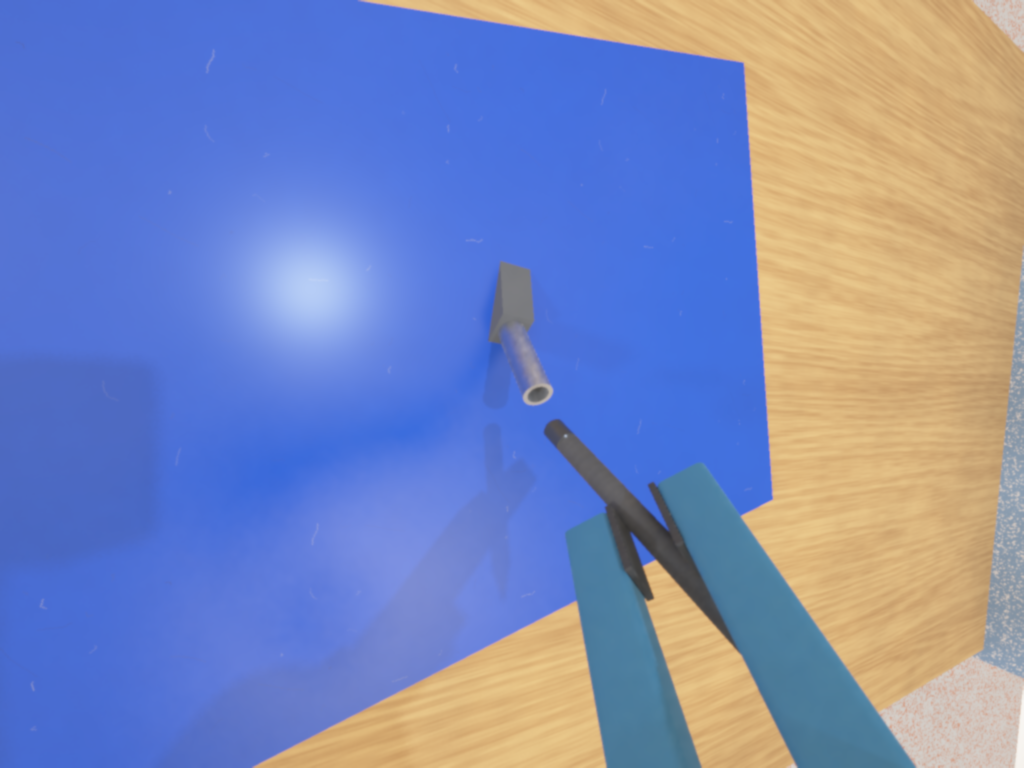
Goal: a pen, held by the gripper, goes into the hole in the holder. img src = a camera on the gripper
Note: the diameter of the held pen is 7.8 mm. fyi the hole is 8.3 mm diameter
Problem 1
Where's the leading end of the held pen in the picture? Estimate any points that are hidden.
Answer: [551, 426]
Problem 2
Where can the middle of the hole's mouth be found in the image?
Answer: [538, 394]
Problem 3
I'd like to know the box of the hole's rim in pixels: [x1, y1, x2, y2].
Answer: [527, 386, 548, 402]
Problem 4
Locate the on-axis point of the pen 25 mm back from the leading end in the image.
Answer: [595, 473]
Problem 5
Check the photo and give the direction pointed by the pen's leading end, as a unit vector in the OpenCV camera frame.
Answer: [-0.49, -0.52, 0.70]
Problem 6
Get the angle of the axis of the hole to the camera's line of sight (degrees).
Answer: 51
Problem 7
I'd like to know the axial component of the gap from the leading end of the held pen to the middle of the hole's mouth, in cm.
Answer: 1.47
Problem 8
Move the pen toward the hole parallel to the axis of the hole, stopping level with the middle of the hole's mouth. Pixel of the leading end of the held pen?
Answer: [538, 395]
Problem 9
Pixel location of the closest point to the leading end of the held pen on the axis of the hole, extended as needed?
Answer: [551, 425]
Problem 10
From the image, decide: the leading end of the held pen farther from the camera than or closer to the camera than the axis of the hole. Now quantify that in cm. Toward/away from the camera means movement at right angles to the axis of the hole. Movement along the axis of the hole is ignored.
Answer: 0.06 cm farther
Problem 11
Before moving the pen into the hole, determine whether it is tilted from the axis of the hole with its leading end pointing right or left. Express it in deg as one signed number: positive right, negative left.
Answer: -16
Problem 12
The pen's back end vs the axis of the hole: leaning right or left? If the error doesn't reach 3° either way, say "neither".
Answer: right
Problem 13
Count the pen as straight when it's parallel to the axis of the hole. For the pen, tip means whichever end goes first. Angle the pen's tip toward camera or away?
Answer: toward
